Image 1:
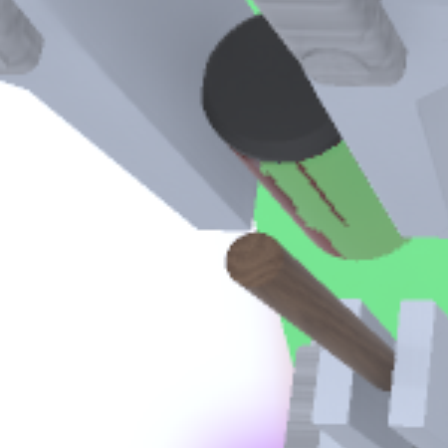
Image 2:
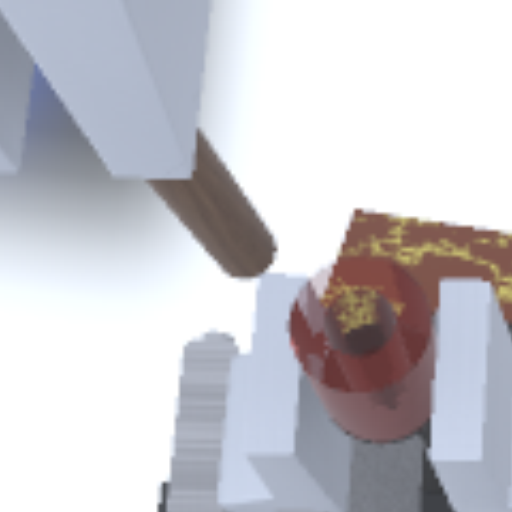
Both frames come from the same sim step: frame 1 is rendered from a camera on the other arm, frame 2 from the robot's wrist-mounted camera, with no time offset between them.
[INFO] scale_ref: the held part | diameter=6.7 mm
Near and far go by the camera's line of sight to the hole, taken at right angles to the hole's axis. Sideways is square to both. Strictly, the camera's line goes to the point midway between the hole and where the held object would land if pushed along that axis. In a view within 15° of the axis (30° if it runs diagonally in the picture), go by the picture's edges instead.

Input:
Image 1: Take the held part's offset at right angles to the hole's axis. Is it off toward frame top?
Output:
No

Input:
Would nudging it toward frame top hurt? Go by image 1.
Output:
No

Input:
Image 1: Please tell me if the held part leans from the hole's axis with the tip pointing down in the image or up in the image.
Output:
down

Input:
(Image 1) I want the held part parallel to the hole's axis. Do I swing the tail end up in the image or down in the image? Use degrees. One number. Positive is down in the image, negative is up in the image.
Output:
+3
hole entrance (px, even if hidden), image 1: (364, 198)
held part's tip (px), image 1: (254, 259)
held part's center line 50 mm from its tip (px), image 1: (363, 351)
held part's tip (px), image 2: (246, 250)
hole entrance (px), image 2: (359, 322)
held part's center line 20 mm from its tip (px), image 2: (202, 194)
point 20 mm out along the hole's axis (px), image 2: (337, 264)
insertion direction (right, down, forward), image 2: [-0.01, 0.27, 0.96]
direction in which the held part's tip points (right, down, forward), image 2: [0.02, 0.22, 0.98]
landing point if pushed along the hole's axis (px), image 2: (249, 255)
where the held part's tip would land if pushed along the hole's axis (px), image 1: (247, 253)

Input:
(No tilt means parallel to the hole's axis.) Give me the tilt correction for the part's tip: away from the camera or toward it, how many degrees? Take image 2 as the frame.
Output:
Toward the camera, 2°
